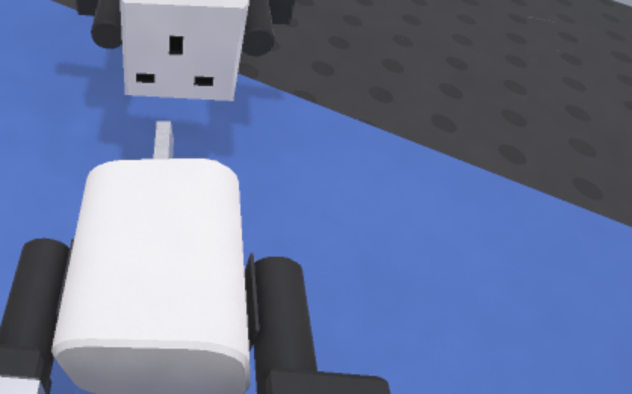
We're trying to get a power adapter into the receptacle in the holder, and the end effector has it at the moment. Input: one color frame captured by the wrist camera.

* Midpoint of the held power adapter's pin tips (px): [168, 145]
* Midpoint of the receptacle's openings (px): [175, 61]
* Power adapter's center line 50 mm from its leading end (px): [157, 317]
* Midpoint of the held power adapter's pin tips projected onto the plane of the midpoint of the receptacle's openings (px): [174, 57]

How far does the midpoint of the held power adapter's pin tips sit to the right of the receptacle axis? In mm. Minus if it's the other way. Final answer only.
-0.5

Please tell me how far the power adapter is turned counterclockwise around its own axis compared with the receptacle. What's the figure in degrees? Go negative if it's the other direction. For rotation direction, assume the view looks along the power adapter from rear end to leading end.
8.3

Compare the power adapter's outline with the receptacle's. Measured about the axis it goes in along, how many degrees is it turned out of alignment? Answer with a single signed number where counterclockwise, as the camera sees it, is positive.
+8.3 degrees

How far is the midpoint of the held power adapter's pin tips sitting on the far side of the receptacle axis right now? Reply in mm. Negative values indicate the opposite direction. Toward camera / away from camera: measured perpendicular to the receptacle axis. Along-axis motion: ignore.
-2.0

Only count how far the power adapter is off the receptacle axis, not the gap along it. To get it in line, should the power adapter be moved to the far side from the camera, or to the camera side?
To the far side from the camera, 2.0 mm.

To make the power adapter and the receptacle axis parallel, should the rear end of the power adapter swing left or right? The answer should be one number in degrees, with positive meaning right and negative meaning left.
0.0
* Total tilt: 0.0°
